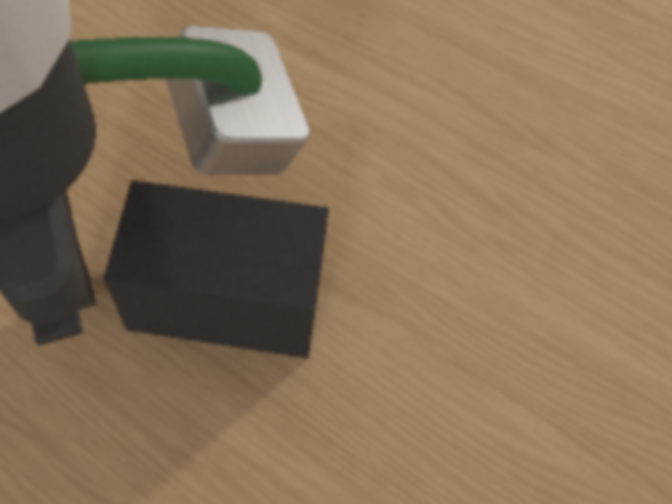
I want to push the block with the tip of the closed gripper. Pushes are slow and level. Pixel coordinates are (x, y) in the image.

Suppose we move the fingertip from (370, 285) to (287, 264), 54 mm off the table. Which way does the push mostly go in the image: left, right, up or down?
left

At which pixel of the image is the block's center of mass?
(222, 272)

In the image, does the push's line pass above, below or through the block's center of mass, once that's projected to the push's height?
Through it

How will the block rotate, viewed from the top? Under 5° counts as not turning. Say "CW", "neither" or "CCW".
neither
